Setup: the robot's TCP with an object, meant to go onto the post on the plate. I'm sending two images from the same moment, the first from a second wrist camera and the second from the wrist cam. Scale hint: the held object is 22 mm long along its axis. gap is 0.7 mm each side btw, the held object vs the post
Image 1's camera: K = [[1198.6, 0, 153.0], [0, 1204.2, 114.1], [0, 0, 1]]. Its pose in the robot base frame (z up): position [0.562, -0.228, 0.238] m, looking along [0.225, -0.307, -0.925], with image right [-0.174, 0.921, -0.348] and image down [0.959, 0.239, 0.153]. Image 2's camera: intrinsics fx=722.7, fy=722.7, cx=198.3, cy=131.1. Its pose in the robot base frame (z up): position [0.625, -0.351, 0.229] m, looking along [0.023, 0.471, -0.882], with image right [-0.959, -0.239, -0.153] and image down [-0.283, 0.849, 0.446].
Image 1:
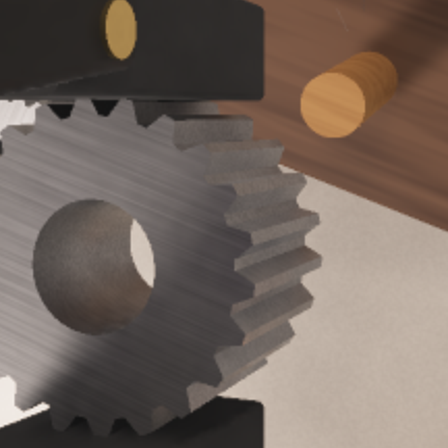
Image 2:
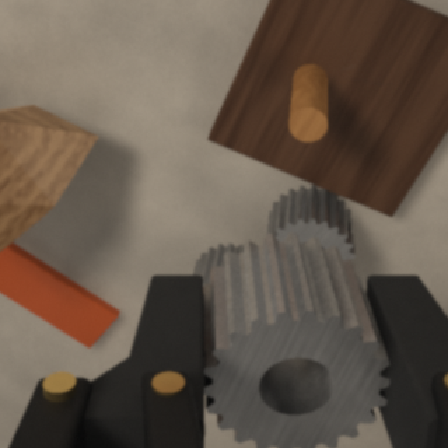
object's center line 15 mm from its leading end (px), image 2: (291, 355)
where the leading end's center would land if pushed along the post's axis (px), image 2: (296, 124)
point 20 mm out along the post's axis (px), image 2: (306, 158)
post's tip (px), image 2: (308, 125)
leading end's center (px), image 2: (282, 301)
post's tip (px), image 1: (332, 105)
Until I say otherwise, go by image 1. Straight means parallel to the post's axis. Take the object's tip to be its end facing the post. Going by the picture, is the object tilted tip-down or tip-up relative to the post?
tip-down
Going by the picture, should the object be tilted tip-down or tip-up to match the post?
tip-up
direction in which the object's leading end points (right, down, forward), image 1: [0.39, 0.00, 0.92]
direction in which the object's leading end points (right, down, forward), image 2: [0.00, -0.42, 0.91]
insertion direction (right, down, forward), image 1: [0.35, -0.15, 0.93]
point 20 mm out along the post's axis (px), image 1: (305, 124)
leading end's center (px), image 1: (182, 242)
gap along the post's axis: 78.0 mm
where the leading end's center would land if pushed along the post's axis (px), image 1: (332, 125)
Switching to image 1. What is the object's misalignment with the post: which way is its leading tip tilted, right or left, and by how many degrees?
Right, 3 degrees
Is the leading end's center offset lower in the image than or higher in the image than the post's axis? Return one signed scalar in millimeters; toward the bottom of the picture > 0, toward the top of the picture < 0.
3.4
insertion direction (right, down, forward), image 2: [0.15, -0.45, 0.88]
